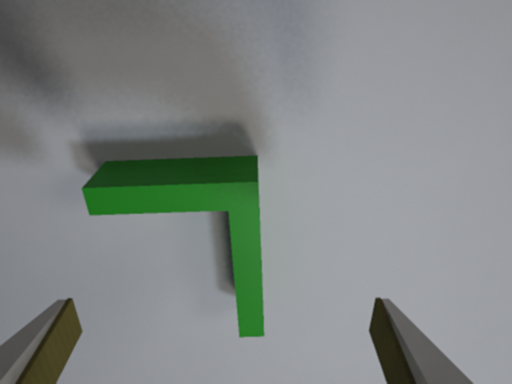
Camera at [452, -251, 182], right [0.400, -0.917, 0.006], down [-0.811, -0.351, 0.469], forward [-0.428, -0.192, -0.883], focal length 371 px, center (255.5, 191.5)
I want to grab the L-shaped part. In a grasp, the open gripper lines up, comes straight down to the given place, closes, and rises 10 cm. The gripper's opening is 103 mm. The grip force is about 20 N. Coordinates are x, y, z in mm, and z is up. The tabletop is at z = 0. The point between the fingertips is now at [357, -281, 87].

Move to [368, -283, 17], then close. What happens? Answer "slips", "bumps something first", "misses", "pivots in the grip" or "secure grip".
bumps something first
